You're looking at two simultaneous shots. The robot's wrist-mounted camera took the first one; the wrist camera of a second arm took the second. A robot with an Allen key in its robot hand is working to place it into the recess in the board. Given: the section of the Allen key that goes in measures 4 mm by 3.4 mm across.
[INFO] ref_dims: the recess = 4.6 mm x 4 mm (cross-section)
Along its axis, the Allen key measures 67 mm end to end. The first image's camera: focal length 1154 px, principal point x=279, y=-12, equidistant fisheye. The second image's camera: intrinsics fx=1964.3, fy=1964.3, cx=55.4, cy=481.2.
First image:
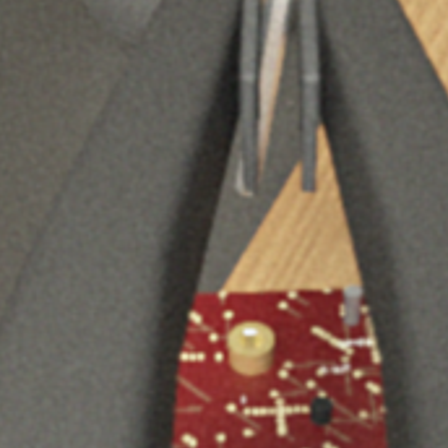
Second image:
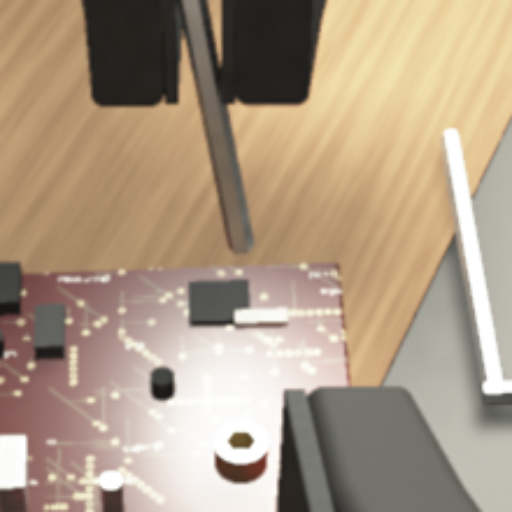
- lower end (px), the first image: x=247, y=189
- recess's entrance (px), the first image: x=251, y=339
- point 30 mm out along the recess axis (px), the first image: x=248, y=228
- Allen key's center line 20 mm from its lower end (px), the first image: x=262, y=97
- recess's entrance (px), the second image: x=241, y=441
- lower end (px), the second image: x=241, y=247
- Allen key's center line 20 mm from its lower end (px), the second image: x=221, y=144
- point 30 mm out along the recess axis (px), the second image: x=241, y=313
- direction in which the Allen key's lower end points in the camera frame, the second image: [0.21, 0.63, 0.74]
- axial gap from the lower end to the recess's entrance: 41.5 mm
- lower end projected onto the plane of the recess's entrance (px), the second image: x=241, y=429
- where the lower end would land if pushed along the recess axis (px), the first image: x=250, y=348
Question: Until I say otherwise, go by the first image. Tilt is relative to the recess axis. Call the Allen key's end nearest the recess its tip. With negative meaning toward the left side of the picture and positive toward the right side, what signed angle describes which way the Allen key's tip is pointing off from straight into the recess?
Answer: -8°
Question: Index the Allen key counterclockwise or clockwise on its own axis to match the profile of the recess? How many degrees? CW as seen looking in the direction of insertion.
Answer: Unclear from this view: probably between 14° clockwise and 16° counterclockwise. A closer look or another angle would help.
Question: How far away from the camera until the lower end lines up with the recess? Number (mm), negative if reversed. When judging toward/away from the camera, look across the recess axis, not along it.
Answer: +2.5
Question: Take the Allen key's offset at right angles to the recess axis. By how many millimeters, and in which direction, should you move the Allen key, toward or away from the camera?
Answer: 2.5 mm away from the camera
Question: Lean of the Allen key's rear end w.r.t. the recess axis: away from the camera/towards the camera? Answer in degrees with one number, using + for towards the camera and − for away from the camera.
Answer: +1
